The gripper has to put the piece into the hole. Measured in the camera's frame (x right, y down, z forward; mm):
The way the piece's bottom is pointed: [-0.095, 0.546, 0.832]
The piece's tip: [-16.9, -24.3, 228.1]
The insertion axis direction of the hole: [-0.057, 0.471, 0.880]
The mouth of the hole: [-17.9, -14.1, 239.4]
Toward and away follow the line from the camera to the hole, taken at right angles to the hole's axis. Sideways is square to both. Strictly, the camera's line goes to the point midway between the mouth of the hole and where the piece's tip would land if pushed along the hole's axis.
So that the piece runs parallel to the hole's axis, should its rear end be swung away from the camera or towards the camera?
Towards
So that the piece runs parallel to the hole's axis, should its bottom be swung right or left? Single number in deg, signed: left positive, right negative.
-2
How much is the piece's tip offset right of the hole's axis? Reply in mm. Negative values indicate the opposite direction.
0
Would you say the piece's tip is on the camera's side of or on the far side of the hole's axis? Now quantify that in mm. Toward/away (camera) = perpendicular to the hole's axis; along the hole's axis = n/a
Far side, 4 mm
